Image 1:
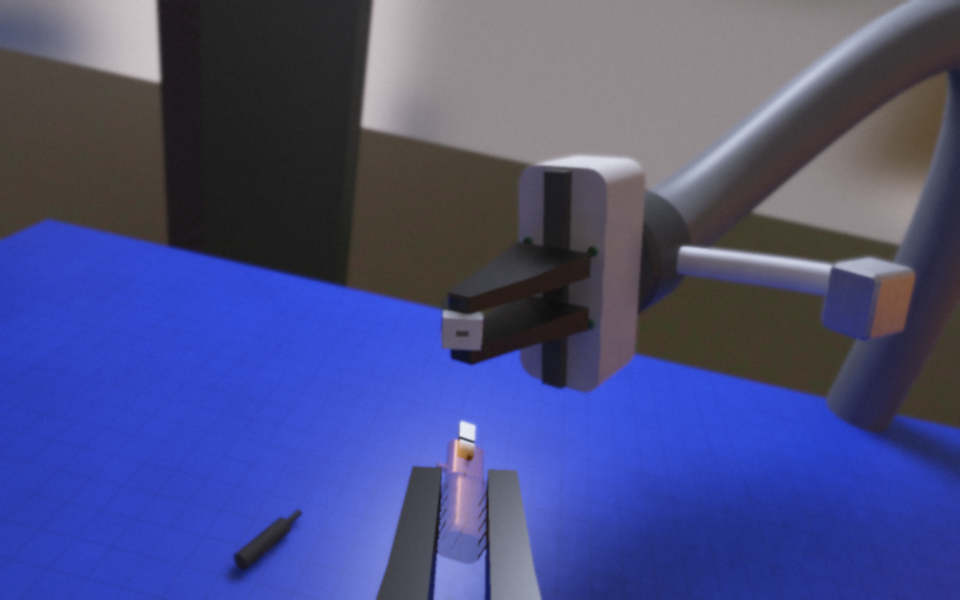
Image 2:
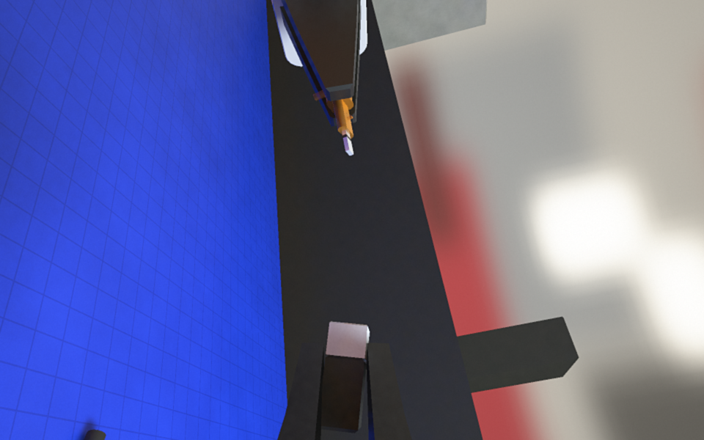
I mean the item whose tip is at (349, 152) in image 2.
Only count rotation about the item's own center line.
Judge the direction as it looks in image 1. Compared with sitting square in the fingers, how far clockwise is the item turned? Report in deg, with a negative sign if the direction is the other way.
+20

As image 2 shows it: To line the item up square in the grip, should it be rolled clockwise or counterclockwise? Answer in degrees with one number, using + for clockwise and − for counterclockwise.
+20

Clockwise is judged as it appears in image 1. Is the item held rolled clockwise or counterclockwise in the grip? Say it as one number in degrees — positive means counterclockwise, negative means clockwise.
-20
